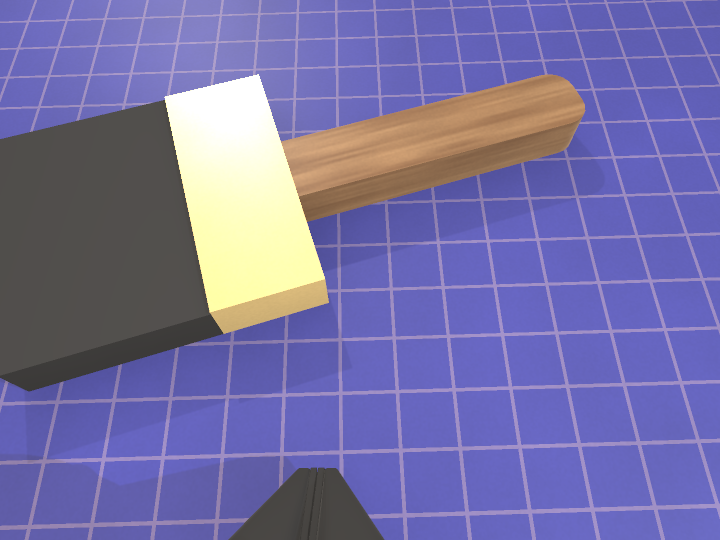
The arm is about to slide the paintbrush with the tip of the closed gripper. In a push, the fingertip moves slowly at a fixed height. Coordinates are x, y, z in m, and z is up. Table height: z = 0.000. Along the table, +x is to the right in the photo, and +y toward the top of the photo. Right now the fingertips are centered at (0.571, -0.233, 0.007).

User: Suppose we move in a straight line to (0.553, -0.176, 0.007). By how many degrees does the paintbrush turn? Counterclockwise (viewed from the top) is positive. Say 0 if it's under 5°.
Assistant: 0
